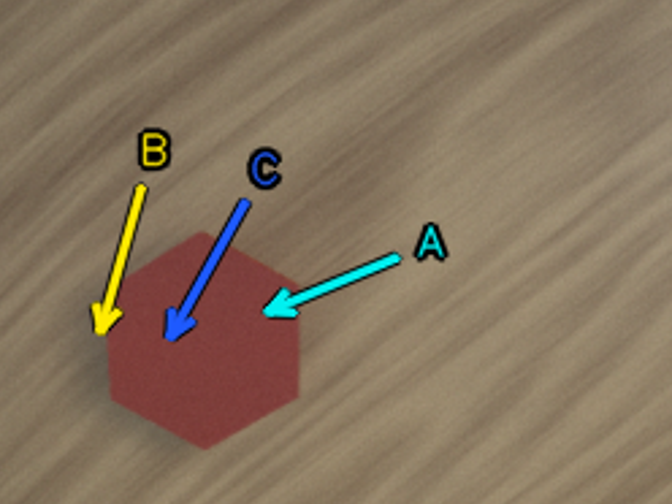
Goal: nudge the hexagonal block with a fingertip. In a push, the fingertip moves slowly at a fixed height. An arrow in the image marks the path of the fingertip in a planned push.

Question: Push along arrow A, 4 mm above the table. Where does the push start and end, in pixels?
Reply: From [396, 258] to [269, 311]

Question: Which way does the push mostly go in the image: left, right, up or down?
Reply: left

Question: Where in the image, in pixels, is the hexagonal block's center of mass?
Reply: [204, 340]

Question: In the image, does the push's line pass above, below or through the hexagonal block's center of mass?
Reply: Through it

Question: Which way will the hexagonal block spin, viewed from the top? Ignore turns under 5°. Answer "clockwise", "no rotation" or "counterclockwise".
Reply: no rotation
